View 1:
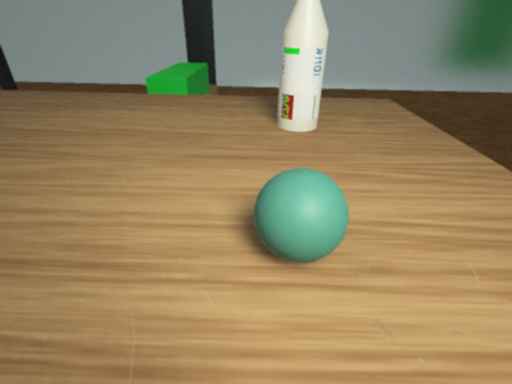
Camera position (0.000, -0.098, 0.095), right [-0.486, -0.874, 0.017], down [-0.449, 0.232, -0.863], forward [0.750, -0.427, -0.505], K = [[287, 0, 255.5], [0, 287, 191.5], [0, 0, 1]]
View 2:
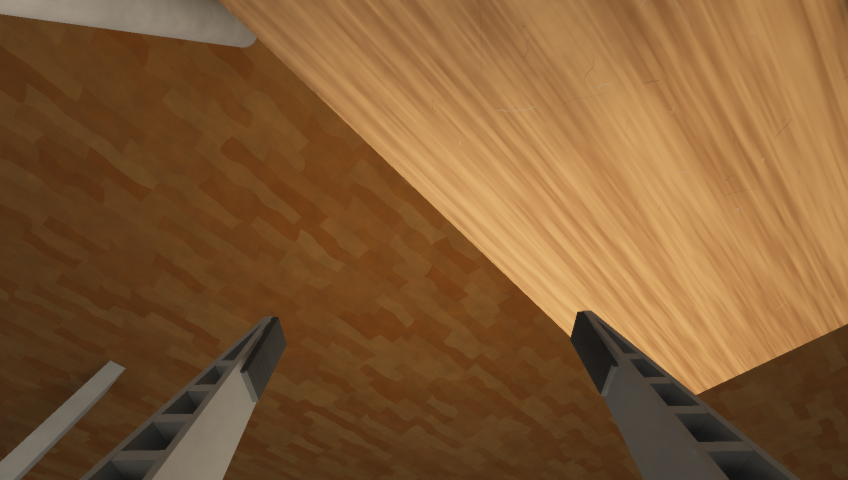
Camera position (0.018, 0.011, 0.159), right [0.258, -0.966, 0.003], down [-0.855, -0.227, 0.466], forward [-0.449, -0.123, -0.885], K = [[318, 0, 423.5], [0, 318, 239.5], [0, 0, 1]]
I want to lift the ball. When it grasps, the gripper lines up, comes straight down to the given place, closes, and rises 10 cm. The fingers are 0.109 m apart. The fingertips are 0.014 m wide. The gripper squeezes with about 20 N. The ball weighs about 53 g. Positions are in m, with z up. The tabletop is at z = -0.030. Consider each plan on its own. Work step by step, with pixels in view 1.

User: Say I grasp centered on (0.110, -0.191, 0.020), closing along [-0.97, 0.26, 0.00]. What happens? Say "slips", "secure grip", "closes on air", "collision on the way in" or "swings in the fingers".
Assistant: Open fingertips: (274, 145) and (355, 242)
Their height above the table: 0.050 m
Way in: clear.
The fingers overlap it by 0.005 m from their tips.
They meet a corner or a slope.
That's too steep for friction to hold.
Answer: slips

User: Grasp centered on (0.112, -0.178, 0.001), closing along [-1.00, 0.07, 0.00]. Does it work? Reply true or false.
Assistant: Open fingertips: (243, 172) and (340, 277)
Their height above the table: 0.031 m
Way in: clear.
The fingers overlap it by 0.023 m from their tips.
Width at the pads: 0.051 m
Once gripped, the pads press on it about 15° from head-on.
Weight: about 53 g
Center of mass: (300, 214), 0.013 m horizontally from the middle of where it's gripped
The pads can hold that.
Answer: true

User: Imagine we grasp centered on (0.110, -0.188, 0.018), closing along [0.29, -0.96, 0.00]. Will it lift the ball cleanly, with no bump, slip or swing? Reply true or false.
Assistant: Open fingertips: (223, 226) and (347, 157)
Their height above the table: 0.048 m
Way in: clear.
The fingers overlap it by 0.007 m from their tips.
They meet a corner or a slope.
That's too steep for friction to hold.
Answer: false

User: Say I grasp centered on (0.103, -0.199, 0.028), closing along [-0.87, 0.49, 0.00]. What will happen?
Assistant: Open fingertips: (354, 234) and (308, 136)
Their height above the table: 0.058 m
Way in: clear.
Between the pads: nothing. They close 0.003 m short of it.
Answer: The fingers miss it, and close on air.
